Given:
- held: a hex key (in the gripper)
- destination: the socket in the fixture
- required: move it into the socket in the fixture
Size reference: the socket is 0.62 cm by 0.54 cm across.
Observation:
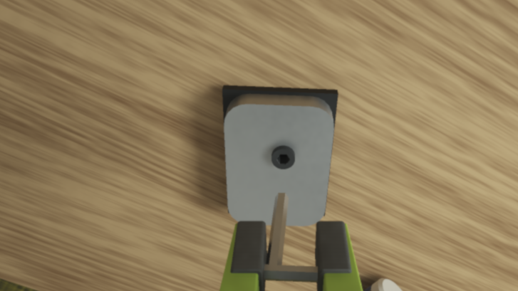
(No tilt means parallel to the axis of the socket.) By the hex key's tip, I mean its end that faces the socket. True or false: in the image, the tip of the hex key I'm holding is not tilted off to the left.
True

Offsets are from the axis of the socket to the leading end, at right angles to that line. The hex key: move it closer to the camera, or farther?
Farther

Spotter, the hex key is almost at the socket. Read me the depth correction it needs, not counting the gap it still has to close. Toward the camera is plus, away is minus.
-5.7 mm
